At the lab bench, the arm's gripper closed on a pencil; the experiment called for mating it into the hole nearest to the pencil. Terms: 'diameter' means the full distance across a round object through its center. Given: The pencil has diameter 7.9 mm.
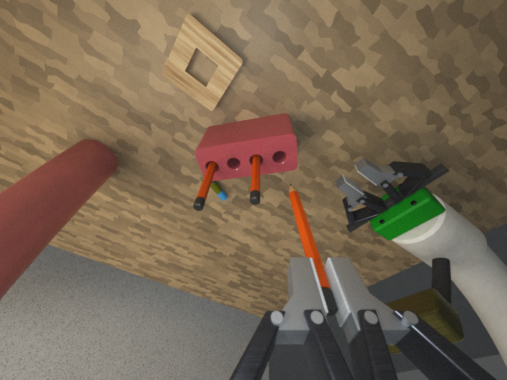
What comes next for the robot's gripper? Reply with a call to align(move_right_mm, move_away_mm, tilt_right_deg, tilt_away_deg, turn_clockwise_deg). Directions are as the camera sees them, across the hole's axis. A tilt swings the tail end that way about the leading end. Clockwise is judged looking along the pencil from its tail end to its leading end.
align(-5.4, -7.4, -4, 2, 0)
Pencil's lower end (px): [290, 184]
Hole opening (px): [279, 157]
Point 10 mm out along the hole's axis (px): [280, 162]
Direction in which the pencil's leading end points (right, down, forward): [0.00, -0.58, 0.81]
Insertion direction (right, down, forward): [0.06, -0.62, 0.79]
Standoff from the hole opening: 34.3 mm
